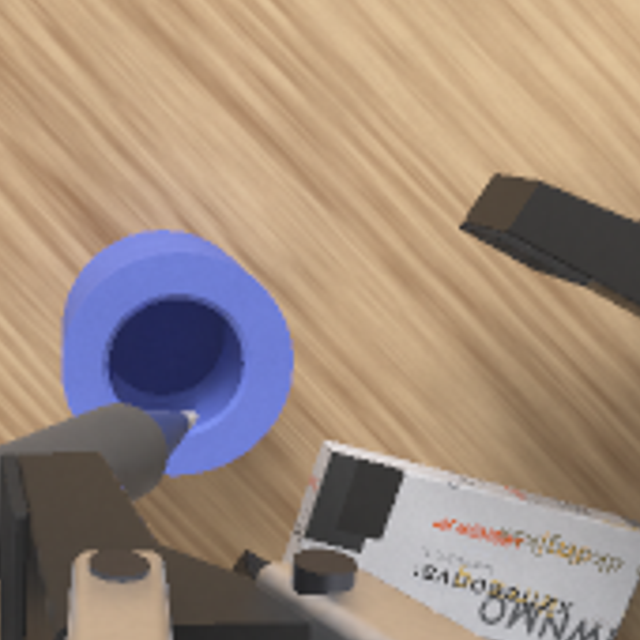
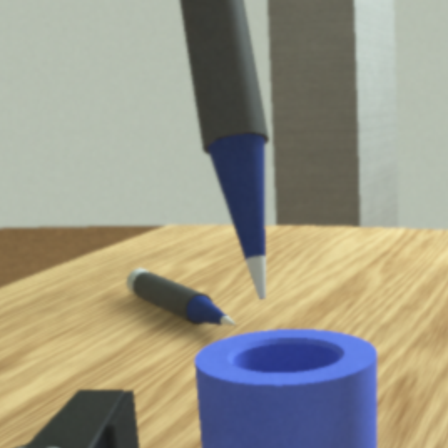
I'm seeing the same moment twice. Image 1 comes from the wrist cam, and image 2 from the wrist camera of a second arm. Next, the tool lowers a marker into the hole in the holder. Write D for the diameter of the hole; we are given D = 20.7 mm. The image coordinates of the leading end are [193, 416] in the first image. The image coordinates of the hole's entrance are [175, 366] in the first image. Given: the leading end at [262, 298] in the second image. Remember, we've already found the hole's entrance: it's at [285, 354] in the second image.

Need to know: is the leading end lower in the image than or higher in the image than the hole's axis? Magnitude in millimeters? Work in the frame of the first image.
5.3 mm lower

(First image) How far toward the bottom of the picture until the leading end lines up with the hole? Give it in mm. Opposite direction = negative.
-5.3

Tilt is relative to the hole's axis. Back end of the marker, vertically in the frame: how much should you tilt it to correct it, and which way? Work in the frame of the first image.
2°, down

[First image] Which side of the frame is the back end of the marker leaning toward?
Left

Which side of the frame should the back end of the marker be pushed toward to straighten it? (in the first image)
Right

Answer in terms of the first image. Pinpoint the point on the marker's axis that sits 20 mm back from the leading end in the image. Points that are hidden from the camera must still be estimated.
[147, 439]

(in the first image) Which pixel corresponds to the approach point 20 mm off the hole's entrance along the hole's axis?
[186, 391]

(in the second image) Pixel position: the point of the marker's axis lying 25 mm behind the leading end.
[240, 170]

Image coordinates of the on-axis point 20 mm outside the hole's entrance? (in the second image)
[281, 252]

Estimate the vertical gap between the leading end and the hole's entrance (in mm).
12.2

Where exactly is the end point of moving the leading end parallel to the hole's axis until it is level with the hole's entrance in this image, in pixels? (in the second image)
[265, 361]

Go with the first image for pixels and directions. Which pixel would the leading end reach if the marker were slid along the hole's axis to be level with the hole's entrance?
[186, 399]

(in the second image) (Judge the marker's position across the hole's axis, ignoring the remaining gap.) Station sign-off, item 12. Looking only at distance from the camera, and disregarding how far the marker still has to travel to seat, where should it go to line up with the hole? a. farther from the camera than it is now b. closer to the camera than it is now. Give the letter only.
a

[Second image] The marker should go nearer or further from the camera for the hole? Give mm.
Further, 4.0 mm.
